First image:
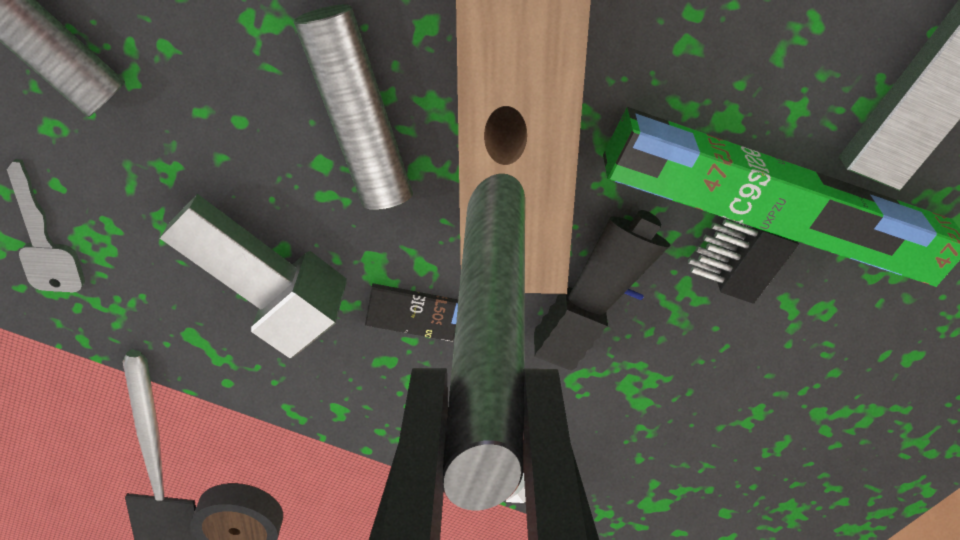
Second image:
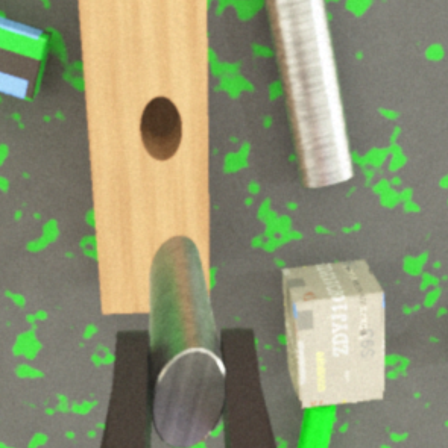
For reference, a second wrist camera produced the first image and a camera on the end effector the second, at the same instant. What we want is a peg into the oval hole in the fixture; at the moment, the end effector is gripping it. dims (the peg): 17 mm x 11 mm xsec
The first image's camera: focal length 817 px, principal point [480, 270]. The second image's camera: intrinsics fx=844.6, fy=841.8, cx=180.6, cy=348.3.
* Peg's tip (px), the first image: [495, 207]
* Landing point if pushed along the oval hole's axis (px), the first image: [499, 78]
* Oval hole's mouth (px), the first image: [505, 136]
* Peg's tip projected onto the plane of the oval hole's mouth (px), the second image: [169, 187]
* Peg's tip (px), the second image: [174, 272]

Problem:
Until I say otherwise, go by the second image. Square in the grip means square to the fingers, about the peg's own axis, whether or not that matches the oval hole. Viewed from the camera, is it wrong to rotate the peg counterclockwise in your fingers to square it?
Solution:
No
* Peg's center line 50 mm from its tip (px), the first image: [485, 410]

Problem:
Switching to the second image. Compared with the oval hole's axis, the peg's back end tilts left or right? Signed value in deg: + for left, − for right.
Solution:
-1
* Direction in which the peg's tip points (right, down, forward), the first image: [0.05, -0.66, 0.75]
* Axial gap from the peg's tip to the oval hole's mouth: 61 mm
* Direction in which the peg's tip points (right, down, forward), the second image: [-0.04, -0.39, 0.92]
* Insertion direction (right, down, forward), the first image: [0.03, -0.60, 0.80]

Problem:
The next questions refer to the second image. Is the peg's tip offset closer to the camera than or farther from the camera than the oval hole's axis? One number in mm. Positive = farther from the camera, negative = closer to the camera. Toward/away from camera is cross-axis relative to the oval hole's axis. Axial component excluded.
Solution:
16

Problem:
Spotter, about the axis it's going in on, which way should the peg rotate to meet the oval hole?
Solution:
Counterclockwise

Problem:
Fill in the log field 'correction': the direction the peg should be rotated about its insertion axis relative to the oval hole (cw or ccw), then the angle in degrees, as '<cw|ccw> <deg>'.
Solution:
ccw 14
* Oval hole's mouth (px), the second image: [161, 129]

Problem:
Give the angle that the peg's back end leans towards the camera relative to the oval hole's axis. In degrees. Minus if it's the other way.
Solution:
5

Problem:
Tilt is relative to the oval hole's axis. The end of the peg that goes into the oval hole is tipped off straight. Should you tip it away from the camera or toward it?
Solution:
toward
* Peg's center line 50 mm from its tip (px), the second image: [185, 367]
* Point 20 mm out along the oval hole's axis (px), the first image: [505, 173]

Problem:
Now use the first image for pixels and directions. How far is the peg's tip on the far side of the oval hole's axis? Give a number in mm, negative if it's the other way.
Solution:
-16

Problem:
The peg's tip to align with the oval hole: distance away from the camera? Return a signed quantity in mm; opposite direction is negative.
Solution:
16
